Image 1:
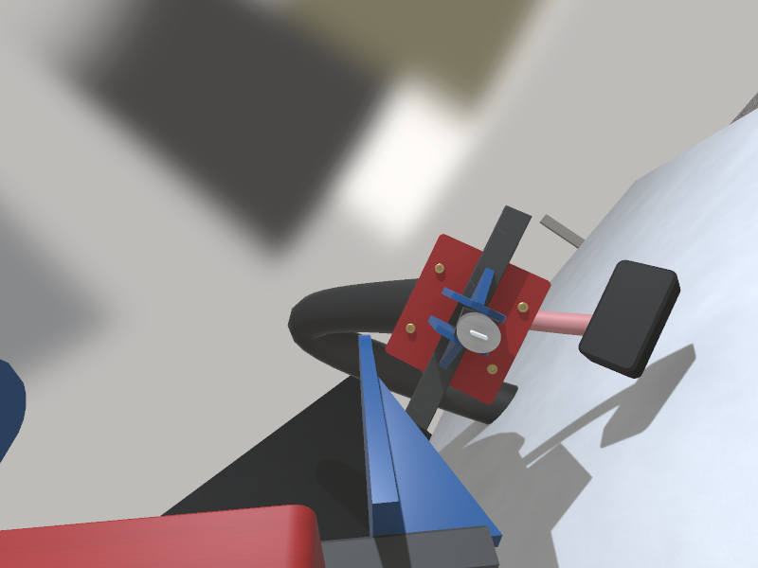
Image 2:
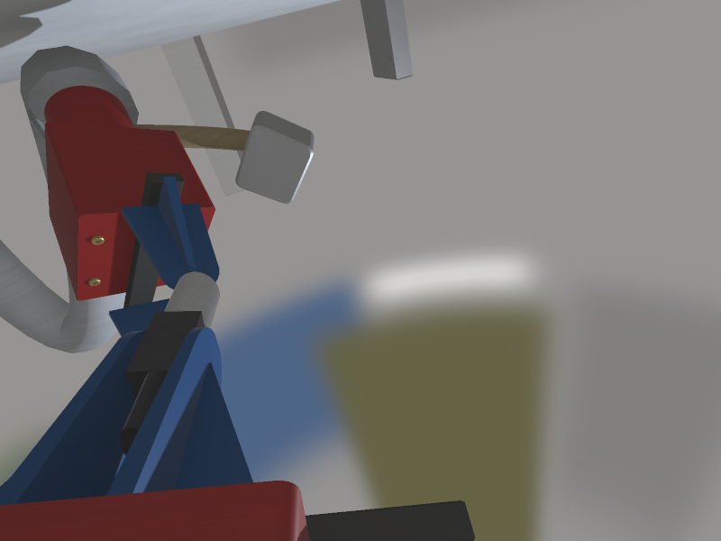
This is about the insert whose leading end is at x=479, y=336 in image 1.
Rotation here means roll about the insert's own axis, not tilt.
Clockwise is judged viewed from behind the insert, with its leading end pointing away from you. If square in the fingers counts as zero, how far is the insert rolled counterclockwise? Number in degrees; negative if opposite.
-4.9
